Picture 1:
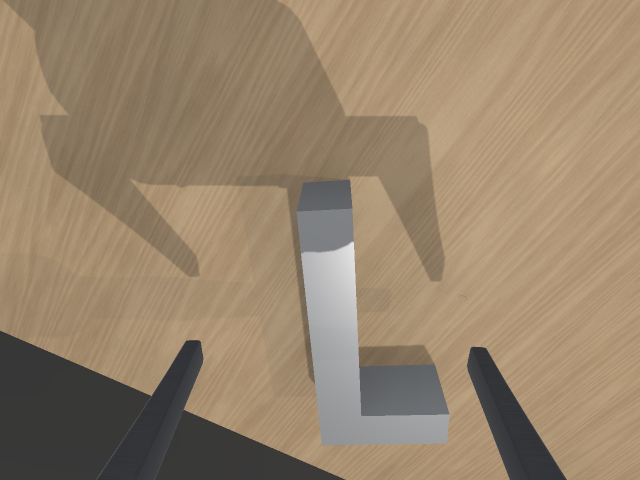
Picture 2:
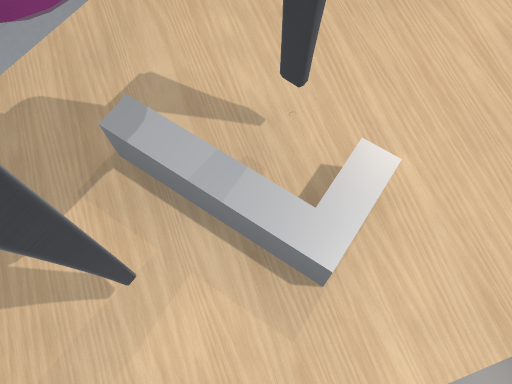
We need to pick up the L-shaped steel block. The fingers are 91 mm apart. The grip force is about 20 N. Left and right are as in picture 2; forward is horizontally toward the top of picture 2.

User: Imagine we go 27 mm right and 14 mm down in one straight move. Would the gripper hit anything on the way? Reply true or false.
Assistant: false
